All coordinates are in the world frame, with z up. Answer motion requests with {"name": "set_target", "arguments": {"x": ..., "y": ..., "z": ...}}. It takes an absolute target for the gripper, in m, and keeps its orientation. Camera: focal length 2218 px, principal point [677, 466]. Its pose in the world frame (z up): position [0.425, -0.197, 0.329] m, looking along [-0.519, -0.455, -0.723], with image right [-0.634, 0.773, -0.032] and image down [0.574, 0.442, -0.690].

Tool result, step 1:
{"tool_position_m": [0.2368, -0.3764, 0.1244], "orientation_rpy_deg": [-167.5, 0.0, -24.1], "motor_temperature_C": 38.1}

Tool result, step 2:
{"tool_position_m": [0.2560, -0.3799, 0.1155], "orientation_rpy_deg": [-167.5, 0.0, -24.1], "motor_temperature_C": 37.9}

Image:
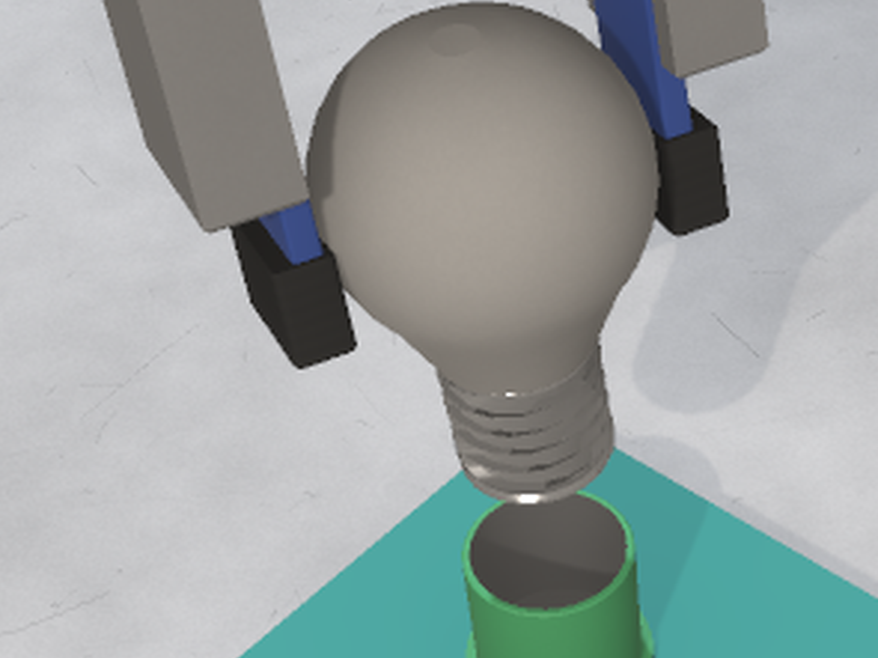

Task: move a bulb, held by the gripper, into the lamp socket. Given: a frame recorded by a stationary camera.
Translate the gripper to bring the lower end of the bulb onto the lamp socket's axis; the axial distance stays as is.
{"name": "set_target", "arguments": {"x": 0.2560, "y": -0.3799, "z": 0.1155}}
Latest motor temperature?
37.9 C
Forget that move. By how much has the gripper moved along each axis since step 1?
[0.0192, -0.0035, -0.0089]
